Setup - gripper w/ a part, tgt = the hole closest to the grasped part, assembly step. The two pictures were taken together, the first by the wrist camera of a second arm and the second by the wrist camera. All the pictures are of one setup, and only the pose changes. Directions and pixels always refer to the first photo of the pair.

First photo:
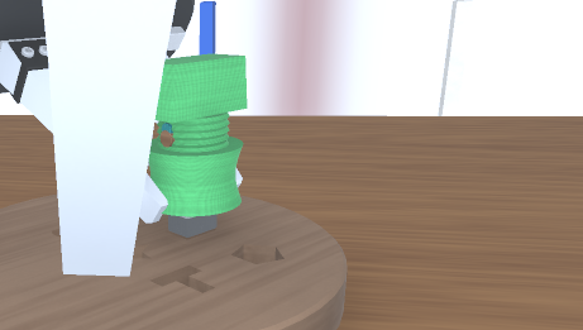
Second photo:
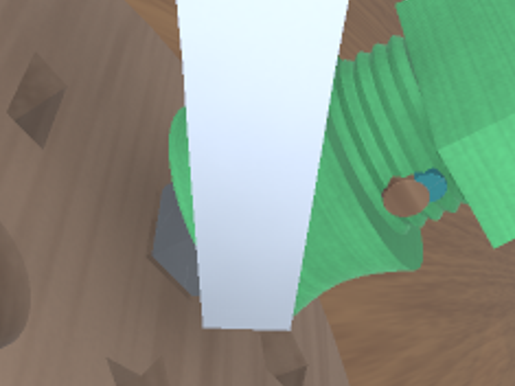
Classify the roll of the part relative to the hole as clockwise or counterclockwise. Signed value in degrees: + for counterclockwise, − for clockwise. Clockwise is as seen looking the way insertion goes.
0
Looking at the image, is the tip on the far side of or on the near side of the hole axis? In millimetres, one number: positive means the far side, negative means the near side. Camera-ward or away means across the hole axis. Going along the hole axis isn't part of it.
0

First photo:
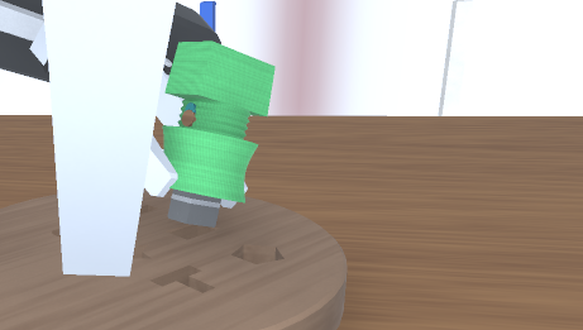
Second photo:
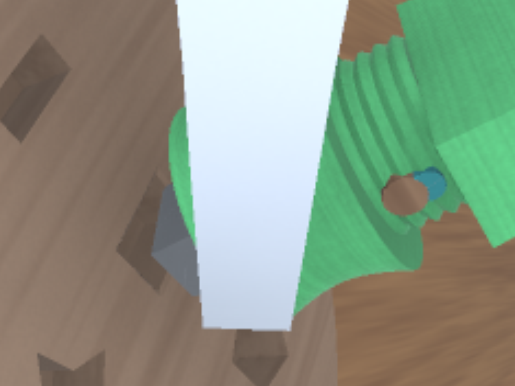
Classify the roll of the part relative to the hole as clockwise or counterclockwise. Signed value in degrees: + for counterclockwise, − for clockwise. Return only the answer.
-1
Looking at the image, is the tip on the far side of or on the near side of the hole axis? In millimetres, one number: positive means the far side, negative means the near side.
-2
